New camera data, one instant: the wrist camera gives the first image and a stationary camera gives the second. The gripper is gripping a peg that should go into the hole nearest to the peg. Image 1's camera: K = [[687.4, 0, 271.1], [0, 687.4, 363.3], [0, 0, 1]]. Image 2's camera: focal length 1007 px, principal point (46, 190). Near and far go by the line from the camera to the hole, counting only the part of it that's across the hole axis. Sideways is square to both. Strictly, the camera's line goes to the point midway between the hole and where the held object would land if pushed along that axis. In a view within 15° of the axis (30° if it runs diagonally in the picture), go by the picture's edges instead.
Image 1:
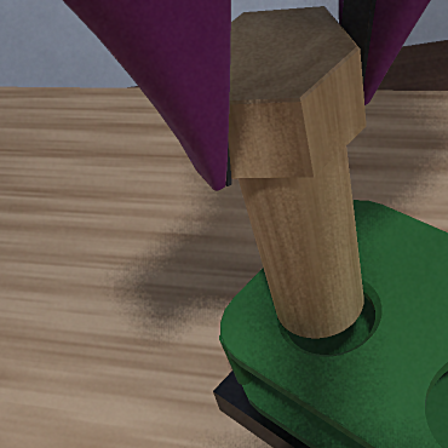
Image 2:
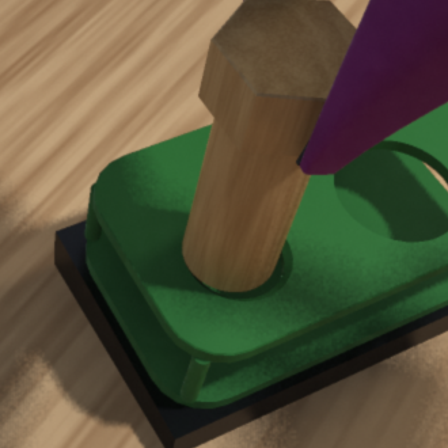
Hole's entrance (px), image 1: (328, 313)
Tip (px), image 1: (319, 302)
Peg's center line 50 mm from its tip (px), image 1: (291, 163)
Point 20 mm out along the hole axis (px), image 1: (319, 267)
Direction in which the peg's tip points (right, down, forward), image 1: [0.18, 0.55, 0.81]
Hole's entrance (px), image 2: (237, 253)
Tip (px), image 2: (229, 251)
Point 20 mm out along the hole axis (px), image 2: (252, 210)
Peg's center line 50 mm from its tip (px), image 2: (267, 130)
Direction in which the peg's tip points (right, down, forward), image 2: [-0.03, 0.61, 0.79]
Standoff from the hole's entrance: 2.5 mm
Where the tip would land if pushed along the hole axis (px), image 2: (227, 257)
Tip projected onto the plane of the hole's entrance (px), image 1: (320, 307)

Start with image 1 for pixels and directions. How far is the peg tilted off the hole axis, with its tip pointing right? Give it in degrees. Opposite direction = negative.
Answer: -1

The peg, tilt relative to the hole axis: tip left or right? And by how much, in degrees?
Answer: Left, 1 degree

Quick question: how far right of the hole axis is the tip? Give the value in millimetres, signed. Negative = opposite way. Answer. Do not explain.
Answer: -2.0

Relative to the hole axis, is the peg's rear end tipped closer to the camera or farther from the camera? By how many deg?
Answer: Farther, 1 degree

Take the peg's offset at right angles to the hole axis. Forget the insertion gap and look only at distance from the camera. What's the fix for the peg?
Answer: Move it toward the camera.

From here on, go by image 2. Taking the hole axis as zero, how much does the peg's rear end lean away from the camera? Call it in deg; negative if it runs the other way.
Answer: 1

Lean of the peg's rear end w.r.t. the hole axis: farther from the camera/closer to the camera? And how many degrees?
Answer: Farther, 1 degree
